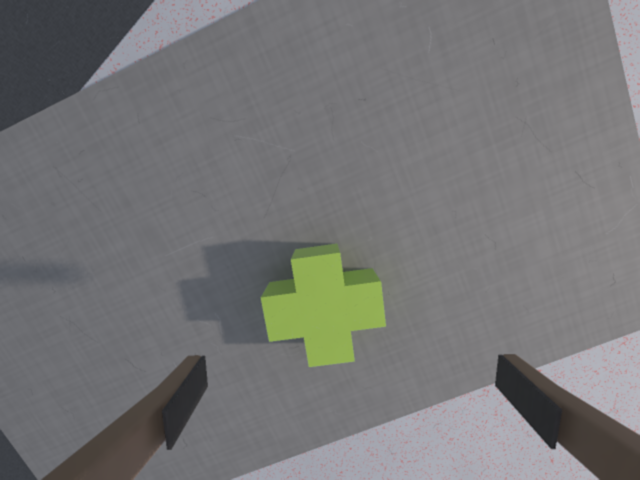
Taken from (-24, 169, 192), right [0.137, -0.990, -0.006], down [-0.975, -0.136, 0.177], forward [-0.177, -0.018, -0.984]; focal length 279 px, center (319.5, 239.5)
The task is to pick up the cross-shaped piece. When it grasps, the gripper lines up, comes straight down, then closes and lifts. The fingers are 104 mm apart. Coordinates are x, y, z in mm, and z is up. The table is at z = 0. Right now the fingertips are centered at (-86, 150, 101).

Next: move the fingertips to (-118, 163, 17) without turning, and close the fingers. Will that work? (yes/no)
yes

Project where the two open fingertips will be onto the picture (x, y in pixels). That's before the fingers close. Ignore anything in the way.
(233, 332) and (387, 331)

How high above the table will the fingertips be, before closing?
17 mm

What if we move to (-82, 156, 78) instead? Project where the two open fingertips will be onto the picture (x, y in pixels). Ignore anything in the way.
(214, 326) and (450, 325)

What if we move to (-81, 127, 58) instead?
(285, 314) and (488, 313)
